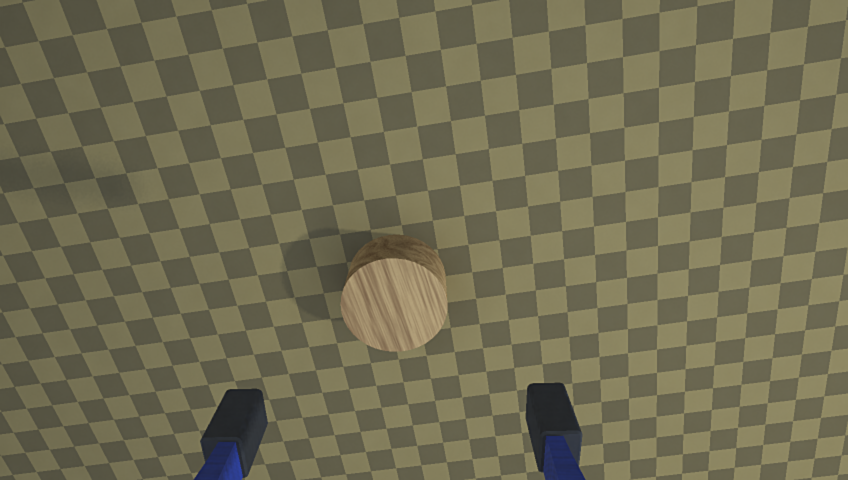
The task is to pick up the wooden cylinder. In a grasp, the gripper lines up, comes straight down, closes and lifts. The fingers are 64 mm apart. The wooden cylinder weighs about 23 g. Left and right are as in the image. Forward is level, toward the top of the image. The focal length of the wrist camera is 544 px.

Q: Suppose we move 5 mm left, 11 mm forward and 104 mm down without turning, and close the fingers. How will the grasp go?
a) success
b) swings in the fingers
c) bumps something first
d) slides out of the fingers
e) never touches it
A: e

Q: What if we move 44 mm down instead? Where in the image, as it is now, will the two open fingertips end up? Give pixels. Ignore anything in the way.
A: (303, 313) and (502, 309)
